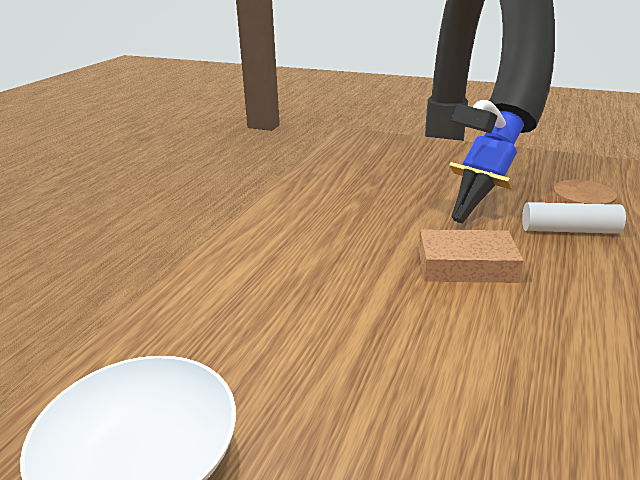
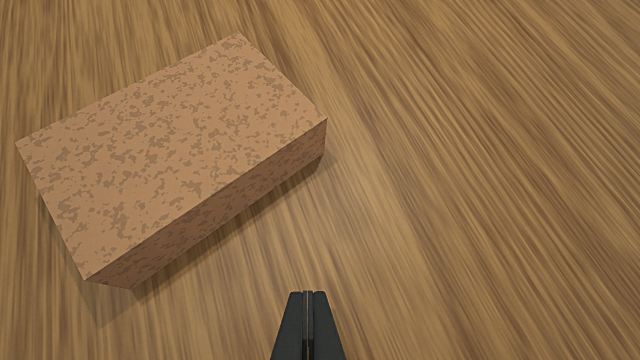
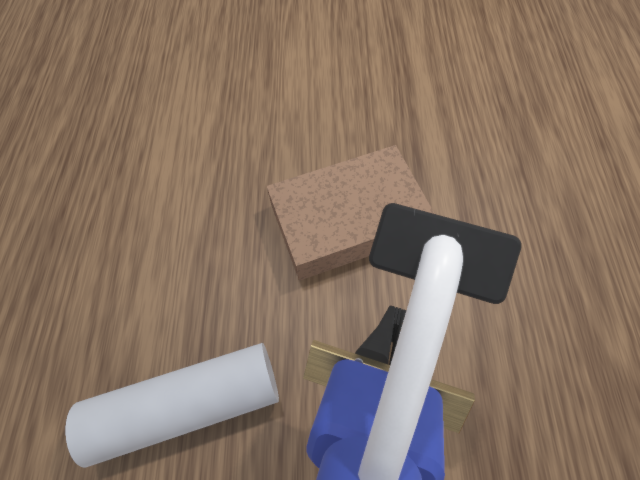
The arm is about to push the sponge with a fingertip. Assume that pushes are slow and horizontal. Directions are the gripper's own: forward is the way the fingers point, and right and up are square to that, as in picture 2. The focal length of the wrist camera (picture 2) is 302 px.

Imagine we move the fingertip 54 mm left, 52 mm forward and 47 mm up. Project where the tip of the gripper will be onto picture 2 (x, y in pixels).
(193, 147)

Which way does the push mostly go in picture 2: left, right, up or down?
up

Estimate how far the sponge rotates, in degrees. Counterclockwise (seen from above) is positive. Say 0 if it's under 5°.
0

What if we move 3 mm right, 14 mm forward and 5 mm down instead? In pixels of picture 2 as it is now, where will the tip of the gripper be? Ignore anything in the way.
(314, 290)
